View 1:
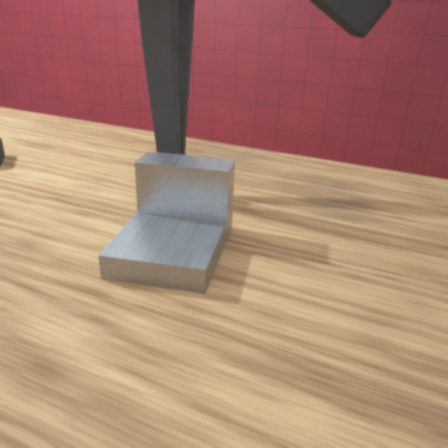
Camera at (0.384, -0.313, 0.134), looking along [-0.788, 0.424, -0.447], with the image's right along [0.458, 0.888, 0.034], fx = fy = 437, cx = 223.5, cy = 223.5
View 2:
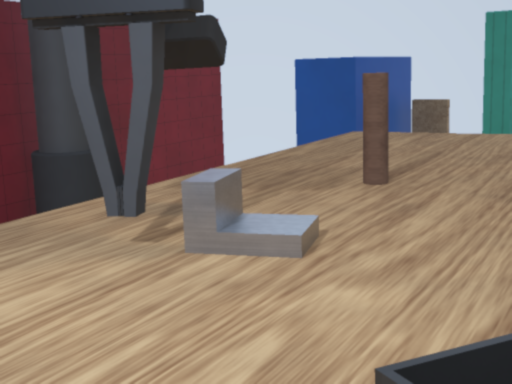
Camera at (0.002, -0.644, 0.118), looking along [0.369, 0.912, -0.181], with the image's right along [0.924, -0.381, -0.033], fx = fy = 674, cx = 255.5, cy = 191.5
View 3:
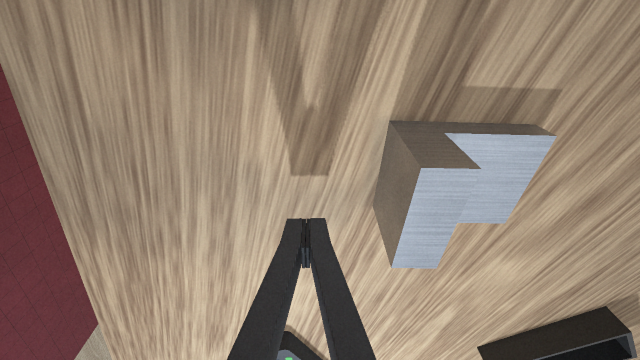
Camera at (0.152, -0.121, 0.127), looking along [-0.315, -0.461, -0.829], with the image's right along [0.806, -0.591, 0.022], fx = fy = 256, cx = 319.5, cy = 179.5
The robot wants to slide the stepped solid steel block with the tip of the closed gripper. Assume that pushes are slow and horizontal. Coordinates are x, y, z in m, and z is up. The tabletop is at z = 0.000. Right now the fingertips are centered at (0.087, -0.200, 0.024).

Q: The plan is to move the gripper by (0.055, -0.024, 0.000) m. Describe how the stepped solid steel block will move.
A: It slides, and turns counterclockwise by about 5° (seen from above).
